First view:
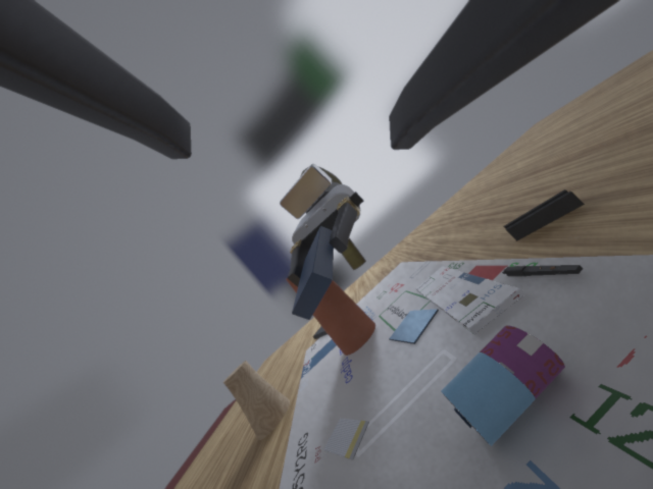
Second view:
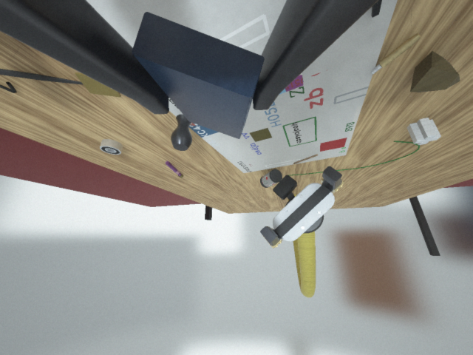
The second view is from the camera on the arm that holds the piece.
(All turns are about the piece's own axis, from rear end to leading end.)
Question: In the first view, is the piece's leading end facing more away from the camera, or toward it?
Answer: Toward
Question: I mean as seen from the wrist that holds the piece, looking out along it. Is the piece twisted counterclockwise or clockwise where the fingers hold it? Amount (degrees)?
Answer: Clockwise, 22°
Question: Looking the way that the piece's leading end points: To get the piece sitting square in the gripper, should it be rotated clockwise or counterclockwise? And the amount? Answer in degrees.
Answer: Counterclockwise, 22°
